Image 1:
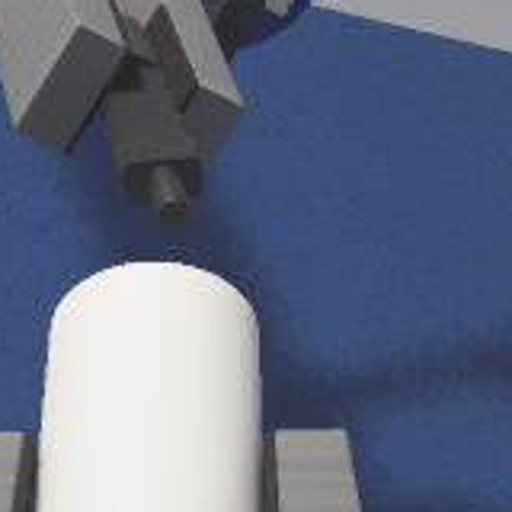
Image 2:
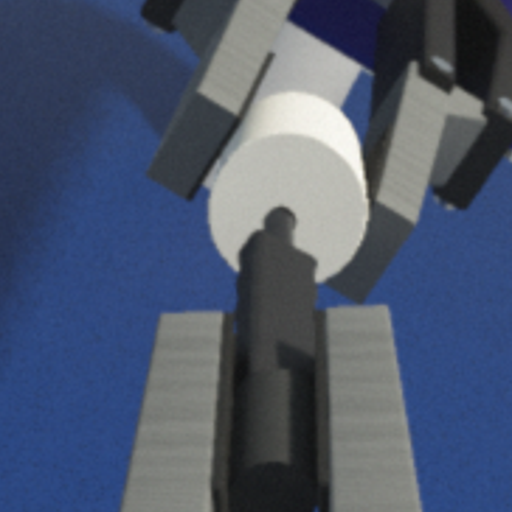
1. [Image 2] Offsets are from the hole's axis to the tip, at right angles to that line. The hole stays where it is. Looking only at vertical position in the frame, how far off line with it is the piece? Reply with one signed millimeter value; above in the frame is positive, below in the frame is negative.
+3.8 mm

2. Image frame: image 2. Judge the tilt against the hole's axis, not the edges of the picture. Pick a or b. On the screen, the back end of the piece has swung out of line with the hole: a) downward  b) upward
a

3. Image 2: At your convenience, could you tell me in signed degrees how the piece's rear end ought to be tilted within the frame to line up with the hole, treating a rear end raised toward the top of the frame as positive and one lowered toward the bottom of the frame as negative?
+19°

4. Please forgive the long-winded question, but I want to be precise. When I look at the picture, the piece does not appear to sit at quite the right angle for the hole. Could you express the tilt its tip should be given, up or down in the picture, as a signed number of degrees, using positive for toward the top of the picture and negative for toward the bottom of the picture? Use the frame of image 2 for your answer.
-19°
